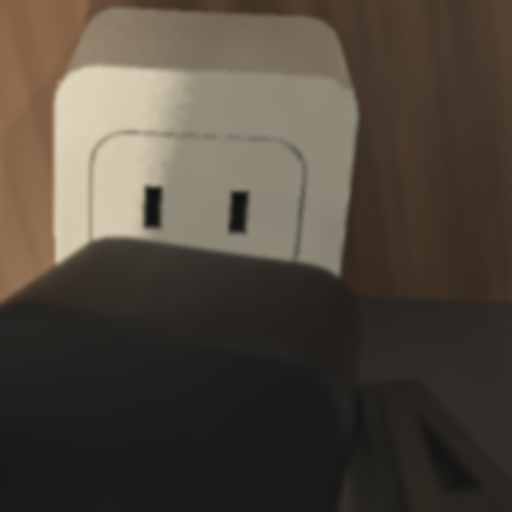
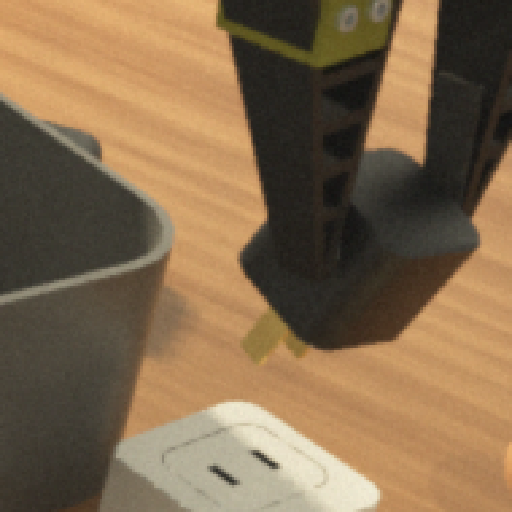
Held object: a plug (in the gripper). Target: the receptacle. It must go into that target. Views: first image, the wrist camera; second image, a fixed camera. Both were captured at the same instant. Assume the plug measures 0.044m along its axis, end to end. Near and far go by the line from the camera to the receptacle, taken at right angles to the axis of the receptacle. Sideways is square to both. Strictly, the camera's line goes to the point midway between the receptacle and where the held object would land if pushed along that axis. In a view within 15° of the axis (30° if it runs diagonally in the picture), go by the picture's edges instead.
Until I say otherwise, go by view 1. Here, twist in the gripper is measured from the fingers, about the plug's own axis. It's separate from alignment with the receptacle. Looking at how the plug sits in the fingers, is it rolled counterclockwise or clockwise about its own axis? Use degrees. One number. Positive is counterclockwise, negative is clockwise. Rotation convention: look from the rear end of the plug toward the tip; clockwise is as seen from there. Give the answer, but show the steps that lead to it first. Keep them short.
Across its tip, its midline runs from (165, 319) to (282, 338)
Square in the fingers, that would run from (165, 324) to (283, 333)
So it's rolled about 5° clockwise
So: -5

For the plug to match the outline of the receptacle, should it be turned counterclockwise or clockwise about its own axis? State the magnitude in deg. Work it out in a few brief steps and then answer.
Across its tip, its midline runs from (165, 319) to (282, 338)
Matched to the receptacle, that would run from (165, 322) to (283, 335)
So it's rolled about 2° clockwise
So: 2° counterclockwise

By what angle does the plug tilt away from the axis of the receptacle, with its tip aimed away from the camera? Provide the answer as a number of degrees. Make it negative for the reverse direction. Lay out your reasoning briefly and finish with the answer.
Tip at (223, 329)
30 mm back along its center line: (172, 422)
If it were straight, that would be at (215, 505)
The difference has a component of 67.8 px toward the camera
At about 7.27 px/mm, that's 67.8 / 7.27 = 9.3 mm
Its rear end leans asin(9.3 / 30) = 18° that way, so its tip points away from the camera
So: 18

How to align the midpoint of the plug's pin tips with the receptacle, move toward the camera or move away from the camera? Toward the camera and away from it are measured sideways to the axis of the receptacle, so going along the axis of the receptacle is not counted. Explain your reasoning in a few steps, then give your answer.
View 1: tip at (223, 329), receptacle at (195, 210)
View 2: tip at (269, 352), receptacle at (244, 467)
Let g be the gap along the axis, d the offset away from view 1's camera, and s the offset to the right in view 1
s ≈ 4.7 mm
In view 1 it looks 14.4 mm out along the axis: 0.49 g + 0.87 d - 0.03 s = 14.4
In view 2 it looks 24.1 mm out along the axis: 0.84 g + 0.3 d - 0.45 s = 24.1
Solving: g = 31.6 mm, d = -1.1 mm
So: Away

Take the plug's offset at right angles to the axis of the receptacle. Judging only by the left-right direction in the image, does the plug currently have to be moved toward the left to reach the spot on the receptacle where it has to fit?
Yes

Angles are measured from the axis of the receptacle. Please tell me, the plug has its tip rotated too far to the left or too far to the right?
Too far to the right.

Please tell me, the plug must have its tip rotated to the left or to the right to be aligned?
To the left.

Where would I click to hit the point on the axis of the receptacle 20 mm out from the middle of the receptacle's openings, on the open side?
(188, 283)

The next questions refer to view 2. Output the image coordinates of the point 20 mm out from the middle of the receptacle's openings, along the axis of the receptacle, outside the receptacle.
(267, 389)

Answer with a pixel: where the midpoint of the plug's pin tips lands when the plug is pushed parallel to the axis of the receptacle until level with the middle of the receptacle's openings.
(233, 476)

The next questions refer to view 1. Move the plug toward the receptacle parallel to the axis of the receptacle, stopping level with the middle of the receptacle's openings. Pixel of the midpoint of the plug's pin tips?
(227, 205)

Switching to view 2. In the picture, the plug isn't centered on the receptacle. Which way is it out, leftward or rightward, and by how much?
Leftward, 1.7 mm

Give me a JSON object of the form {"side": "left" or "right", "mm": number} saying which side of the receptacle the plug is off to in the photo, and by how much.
{"side": "left", "mm": 1.7}
